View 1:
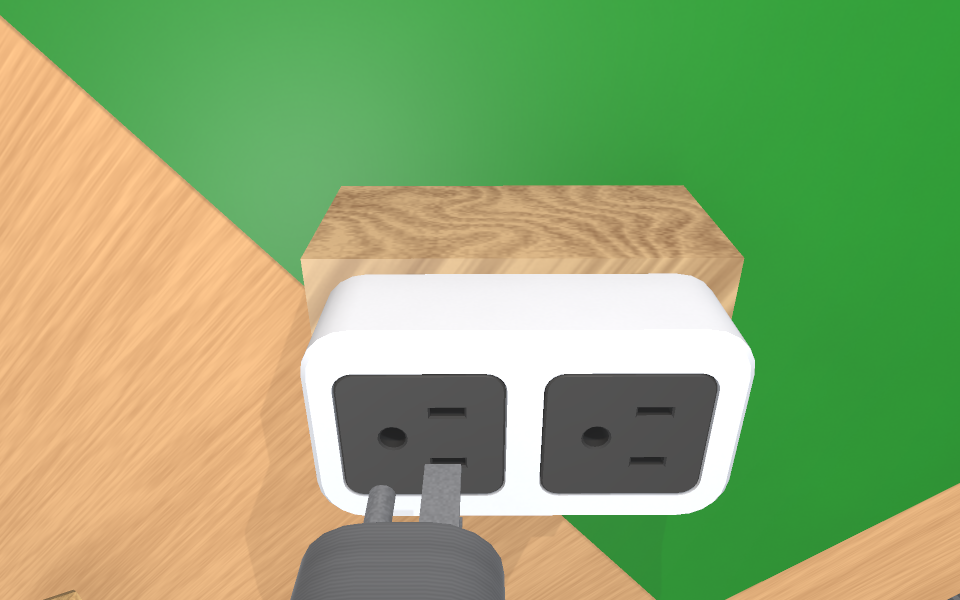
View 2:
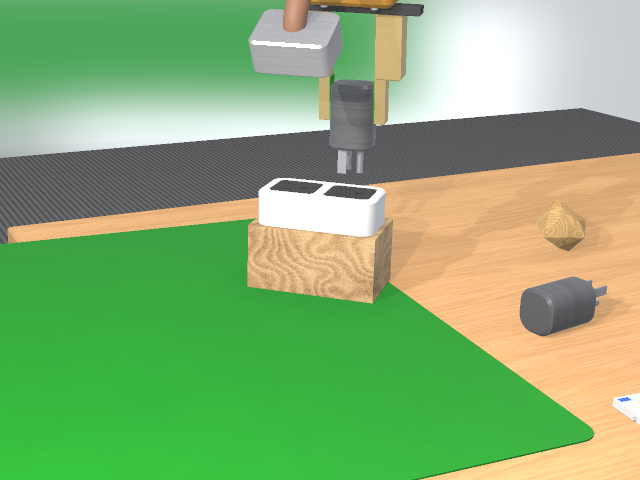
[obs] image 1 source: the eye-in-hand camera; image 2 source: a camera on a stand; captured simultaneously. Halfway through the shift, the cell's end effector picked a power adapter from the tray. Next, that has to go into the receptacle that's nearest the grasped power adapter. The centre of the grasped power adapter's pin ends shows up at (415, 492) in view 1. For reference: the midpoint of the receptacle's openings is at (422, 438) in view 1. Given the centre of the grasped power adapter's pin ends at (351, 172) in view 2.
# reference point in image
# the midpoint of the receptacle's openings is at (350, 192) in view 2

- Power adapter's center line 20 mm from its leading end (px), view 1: (404, 589)
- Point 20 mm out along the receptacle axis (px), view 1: (413, 516)
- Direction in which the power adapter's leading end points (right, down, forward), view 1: [0.00, -0.47, 0.88]
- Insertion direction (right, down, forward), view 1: [-0.01, -0.48, 0.88]
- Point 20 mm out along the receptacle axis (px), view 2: (351, 164)
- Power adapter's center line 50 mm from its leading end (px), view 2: (353, 102)
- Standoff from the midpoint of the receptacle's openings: 1.47 cm
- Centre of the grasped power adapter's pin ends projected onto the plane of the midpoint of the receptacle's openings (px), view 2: (350, 192)
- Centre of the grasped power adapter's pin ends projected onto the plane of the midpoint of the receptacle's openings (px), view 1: (421, 438)
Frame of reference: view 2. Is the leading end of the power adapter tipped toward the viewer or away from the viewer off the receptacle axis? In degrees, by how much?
0 deg
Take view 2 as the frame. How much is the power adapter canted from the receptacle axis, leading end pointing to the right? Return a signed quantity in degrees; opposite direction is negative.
0
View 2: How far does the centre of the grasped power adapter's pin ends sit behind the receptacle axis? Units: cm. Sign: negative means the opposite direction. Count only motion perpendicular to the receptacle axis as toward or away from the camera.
-0.01
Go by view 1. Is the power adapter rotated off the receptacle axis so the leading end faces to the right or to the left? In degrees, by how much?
0 deg
